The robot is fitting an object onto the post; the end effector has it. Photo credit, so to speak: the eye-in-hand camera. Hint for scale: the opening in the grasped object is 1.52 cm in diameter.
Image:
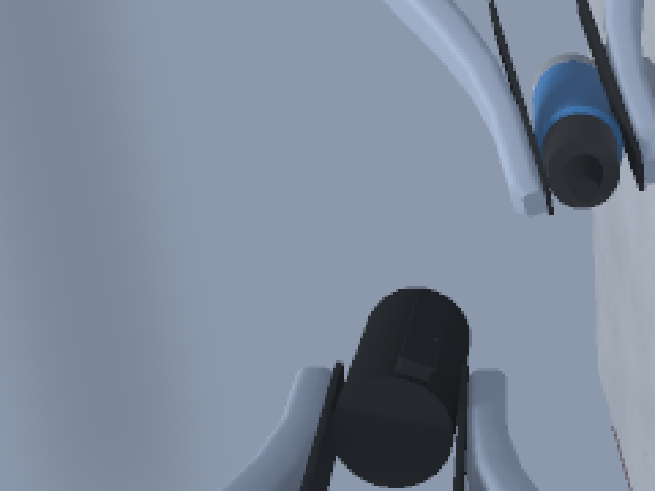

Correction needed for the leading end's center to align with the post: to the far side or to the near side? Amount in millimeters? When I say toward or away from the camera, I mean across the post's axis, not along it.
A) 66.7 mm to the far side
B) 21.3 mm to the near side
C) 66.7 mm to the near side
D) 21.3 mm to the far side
B

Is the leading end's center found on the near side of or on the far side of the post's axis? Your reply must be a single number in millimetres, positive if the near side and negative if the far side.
-21.3

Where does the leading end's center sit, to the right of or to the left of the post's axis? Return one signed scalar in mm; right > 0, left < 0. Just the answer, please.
-26.3

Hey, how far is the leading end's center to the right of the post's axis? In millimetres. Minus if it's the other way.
-26.3

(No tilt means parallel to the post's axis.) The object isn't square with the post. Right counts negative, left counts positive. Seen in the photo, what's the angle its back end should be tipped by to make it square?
-2°

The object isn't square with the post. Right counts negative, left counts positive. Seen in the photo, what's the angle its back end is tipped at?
2°

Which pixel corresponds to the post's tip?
[585, 190]

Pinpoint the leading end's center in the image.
[418, 336]

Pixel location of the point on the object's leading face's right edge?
[471, 338]

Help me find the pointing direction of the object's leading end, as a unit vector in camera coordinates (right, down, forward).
[0.06, -0.44, 0.90]

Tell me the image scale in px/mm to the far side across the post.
6.0

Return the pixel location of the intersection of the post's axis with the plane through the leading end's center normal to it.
[589, 214]

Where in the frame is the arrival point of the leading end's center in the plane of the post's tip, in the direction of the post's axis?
[423, 307]
